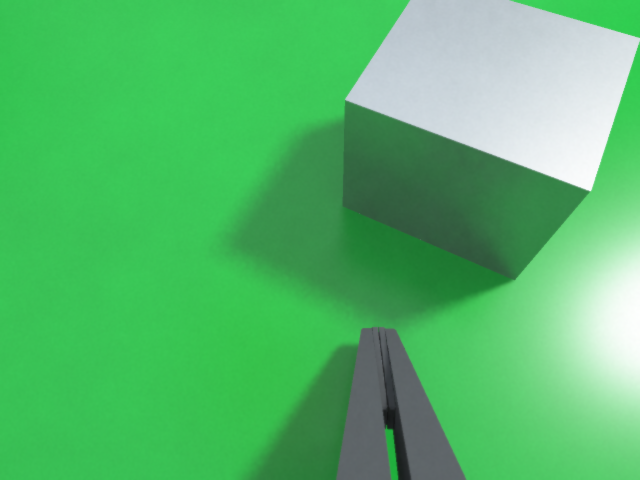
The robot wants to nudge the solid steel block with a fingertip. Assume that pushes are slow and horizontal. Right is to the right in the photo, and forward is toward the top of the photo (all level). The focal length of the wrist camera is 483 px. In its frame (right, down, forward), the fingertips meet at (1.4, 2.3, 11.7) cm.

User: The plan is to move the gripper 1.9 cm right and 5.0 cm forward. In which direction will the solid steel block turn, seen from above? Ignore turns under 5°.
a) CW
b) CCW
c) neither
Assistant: a
